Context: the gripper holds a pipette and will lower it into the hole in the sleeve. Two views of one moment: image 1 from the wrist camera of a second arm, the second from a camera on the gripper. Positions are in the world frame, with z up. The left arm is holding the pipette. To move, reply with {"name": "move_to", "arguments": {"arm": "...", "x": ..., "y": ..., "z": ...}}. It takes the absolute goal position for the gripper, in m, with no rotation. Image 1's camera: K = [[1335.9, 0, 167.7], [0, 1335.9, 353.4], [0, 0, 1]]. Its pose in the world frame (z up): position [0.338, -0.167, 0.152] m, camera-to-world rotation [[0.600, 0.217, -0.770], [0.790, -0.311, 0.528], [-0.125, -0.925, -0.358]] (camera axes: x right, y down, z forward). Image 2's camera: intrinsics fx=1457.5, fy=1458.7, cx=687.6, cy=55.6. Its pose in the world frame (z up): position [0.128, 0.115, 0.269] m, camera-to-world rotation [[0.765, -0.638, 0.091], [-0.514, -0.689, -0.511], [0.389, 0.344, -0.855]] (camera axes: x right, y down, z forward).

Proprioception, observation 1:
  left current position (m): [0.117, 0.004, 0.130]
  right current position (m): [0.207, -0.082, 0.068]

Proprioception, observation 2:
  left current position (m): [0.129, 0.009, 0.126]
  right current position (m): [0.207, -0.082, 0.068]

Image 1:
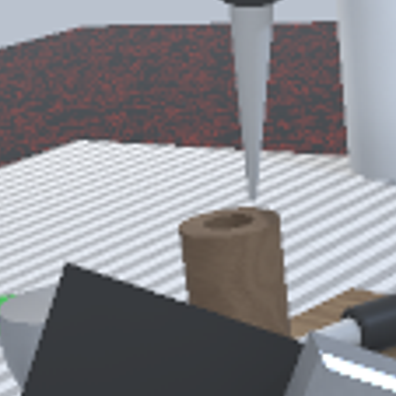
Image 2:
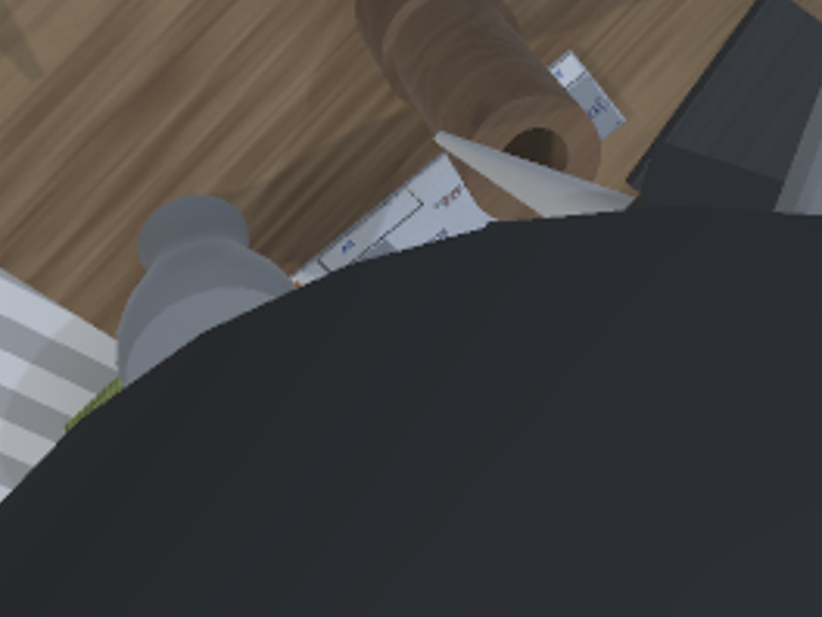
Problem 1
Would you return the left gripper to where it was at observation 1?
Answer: {"name": "move_to", "arguments": {"arm": "left", "x": 0.117, "y": 0.004, "z": 0.130}}
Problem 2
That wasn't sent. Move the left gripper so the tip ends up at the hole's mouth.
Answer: {"name": "move_to", "arguments": {"arm": "left", "x": 0.137, "y": -0.005, "z": 0.126}}
